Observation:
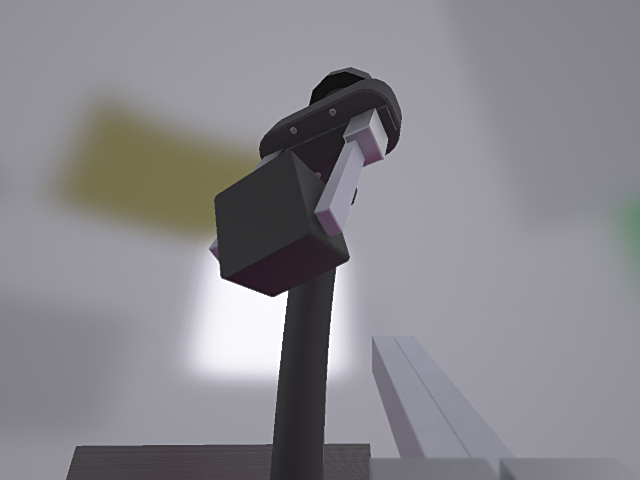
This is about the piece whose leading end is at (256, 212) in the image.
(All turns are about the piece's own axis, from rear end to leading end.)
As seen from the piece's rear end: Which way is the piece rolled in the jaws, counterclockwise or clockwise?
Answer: clockwise
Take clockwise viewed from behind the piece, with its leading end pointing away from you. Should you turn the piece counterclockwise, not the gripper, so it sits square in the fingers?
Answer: yes
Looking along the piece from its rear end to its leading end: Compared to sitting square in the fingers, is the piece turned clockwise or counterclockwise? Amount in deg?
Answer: clockwise, 12°
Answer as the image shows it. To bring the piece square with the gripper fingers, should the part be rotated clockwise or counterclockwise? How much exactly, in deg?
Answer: clockwise, 12°
